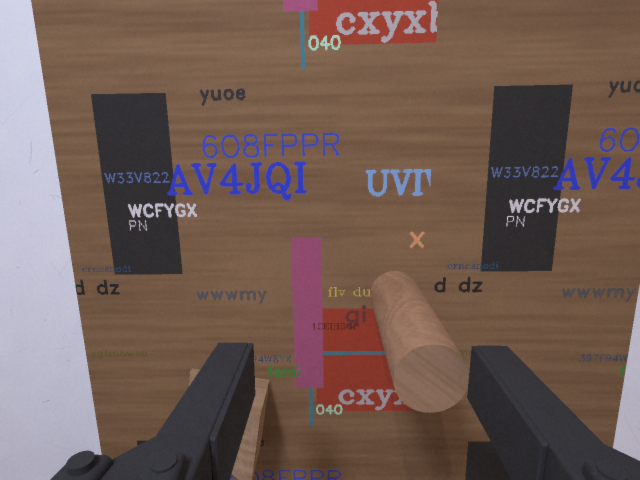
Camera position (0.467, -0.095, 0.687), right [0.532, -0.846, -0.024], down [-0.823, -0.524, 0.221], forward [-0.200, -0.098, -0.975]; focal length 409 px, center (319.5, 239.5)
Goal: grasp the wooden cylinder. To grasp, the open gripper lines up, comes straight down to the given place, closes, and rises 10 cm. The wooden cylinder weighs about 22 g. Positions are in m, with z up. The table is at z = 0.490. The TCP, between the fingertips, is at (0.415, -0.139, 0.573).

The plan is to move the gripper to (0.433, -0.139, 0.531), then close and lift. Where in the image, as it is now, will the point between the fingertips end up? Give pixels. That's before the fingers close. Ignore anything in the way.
(378, 279)

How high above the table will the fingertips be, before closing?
0.041 m

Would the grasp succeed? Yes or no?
No

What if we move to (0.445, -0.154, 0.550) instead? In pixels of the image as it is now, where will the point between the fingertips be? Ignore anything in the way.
(439, 293)
